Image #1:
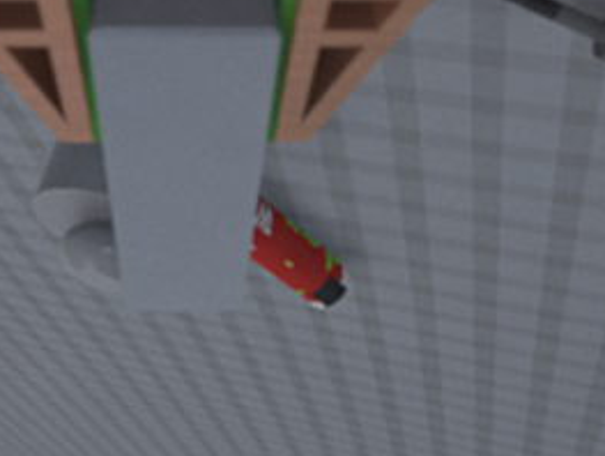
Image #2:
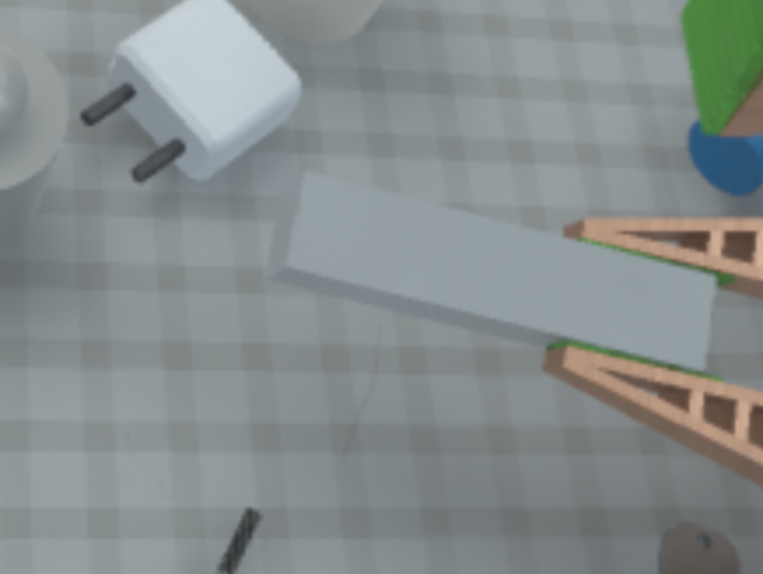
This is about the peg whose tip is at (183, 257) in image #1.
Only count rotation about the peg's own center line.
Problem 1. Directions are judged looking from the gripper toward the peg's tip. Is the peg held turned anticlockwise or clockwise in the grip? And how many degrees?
0 deg
